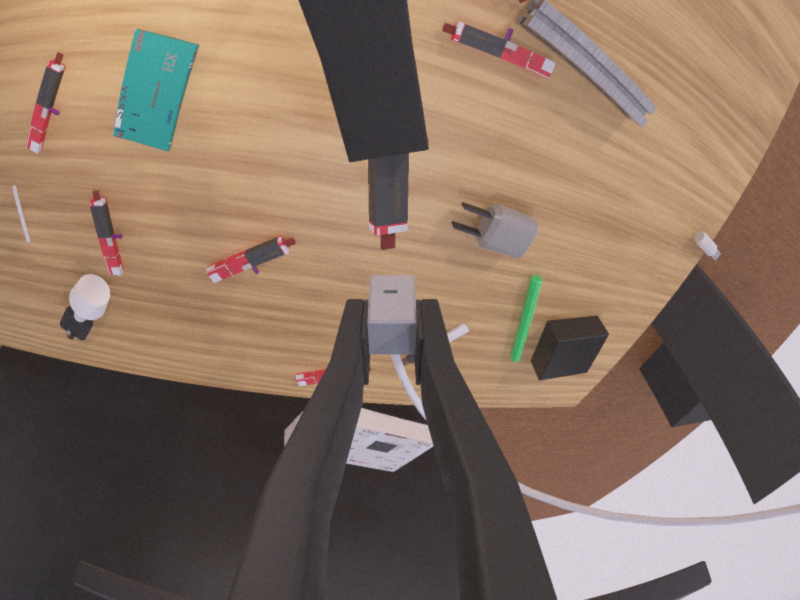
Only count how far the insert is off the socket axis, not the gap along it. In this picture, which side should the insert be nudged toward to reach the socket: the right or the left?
It should be nudged toward the right.
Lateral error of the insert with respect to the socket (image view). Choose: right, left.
Left
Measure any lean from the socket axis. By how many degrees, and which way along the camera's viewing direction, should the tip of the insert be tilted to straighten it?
14° away from the camera
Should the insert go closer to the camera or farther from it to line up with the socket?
Closer
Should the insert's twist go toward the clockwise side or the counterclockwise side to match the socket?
clockwise
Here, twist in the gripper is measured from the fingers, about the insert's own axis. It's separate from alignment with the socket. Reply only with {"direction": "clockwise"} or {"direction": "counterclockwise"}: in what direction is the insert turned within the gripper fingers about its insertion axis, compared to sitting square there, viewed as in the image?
{"direction": "counterclockwise"}
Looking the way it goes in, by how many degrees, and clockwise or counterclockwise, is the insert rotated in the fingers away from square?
It's rotated 23° counterclockwise away from square.
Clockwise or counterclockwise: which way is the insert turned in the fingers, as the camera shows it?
counterclockwise
